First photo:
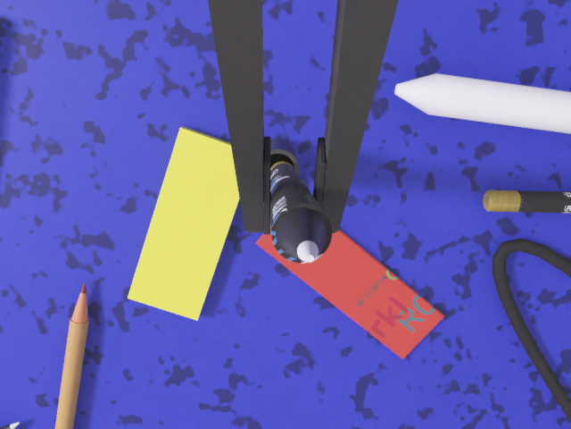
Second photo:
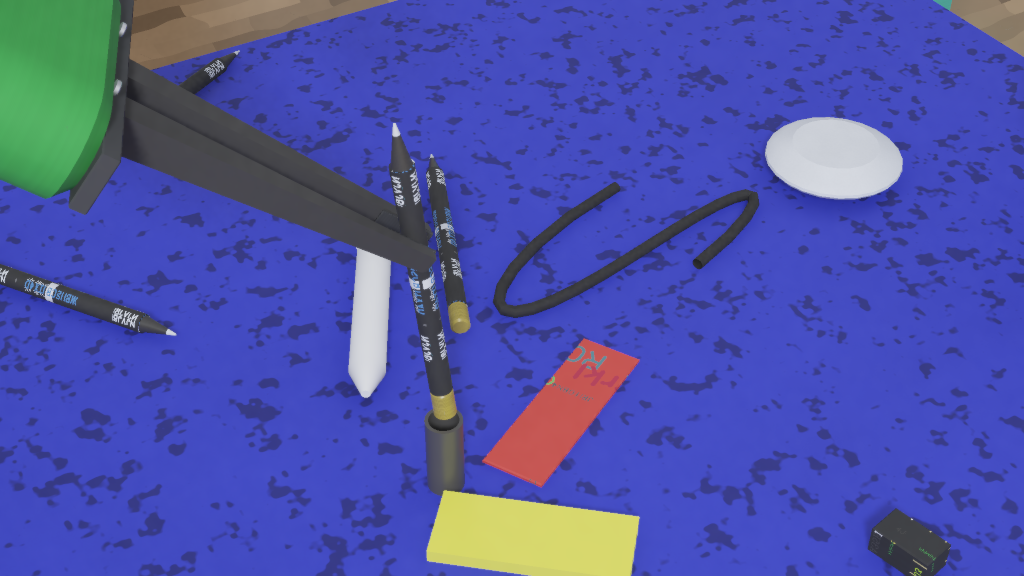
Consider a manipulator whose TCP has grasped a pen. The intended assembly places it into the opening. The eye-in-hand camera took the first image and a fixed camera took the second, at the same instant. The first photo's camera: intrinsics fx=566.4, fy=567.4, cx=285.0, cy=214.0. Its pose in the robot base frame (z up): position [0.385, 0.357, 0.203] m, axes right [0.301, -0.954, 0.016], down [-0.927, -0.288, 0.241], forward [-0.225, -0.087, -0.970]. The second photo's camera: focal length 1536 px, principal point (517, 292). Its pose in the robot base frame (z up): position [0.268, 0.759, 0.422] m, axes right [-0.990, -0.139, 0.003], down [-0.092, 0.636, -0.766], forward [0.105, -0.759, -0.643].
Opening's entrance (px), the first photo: (277, 170)
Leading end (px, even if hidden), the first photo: (282, 174)
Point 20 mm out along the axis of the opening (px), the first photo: (278, 180)
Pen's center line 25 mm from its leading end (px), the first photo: (284, 180)
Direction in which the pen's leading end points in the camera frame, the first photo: [-0.03, -0.14, 0.99]
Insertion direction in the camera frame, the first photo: [-0.02, -0.24, 0.97]
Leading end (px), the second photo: (445, 413)
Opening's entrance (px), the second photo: (443, 419)
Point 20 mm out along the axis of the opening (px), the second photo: (442, 381)
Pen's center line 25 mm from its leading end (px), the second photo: (437, 365)
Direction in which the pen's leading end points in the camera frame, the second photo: [0.10, 0.76, 0.64]
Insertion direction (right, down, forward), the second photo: [0.00, 0.77, 0.64]
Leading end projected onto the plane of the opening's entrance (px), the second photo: (445, 416)
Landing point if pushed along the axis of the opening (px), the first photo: (282, 173)
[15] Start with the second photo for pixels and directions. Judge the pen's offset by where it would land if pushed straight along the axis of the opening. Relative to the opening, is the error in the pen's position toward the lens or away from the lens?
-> Away from the lens
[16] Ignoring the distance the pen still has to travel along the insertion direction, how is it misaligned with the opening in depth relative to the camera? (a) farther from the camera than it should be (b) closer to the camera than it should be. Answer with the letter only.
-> a
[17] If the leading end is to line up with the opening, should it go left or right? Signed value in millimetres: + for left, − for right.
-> 1
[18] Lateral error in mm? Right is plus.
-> 1 mm
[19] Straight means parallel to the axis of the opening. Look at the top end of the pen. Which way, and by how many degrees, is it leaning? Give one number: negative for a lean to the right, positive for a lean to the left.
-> +5.7°
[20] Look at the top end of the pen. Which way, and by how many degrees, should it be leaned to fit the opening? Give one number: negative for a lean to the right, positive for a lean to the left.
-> -5.7°
